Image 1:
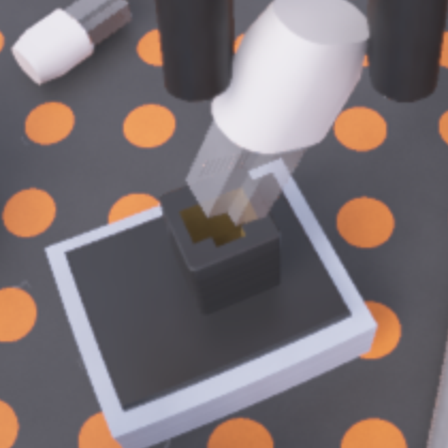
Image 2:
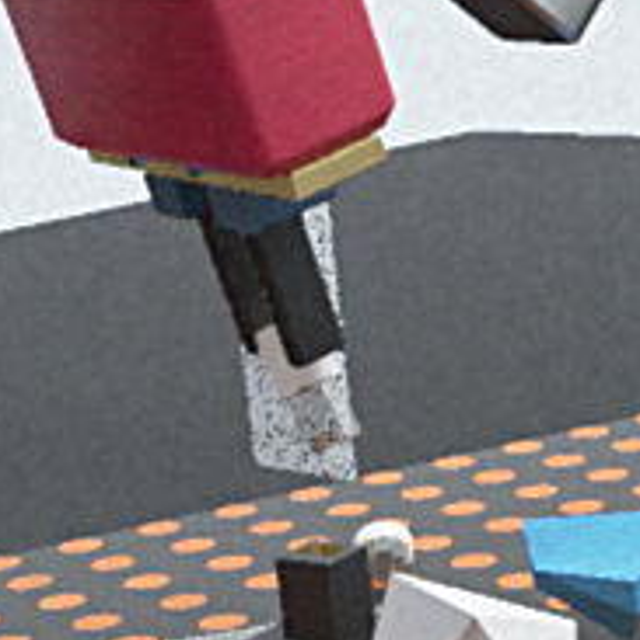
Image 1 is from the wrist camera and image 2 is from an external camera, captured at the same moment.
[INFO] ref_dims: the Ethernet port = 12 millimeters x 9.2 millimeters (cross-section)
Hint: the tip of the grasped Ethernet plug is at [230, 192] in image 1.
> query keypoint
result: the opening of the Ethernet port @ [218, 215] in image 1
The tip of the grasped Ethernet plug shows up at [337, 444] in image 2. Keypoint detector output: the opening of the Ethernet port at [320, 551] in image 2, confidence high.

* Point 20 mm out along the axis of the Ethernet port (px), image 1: [208, 151]
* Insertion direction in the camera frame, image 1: [0.00, 0.65, 0.76]
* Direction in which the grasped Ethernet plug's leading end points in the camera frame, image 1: [-0.38, 0.73, 0.56]
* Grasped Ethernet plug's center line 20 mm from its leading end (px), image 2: [301, 368]
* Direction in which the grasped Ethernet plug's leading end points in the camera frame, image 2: [0.43, 0.90, 0.07]
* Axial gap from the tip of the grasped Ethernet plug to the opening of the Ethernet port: 23.9 mm
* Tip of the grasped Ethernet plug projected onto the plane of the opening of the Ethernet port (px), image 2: [347, 539]
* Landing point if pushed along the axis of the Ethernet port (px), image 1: [239, 264]
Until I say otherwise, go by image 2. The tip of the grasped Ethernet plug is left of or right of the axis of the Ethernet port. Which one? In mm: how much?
Right, 6.7 mm
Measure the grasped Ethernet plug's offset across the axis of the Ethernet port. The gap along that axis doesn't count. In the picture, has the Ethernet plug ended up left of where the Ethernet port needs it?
No
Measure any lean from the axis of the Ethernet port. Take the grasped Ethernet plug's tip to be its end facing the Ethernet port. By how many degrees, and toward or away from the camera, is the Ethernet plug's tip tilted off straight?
16 degrees, toward the camera.
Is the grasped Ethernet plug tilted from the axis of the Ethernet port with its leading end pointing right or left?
Right
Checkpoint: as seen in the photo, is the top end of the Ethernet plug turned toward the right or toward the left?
left
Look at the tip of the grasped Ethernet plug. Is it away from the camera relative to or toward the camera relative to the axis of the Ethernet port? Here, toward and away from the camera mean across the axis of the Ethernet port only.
Away
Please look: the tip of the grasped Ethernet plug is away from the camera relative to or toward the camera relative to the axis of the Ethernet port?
Away
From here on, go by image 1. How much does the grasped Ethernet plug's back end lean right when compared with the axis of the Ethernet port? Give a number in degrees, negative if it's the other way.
24
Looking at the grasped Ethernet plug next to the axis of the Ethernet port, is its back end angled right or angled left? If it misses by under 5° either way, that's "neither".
Right
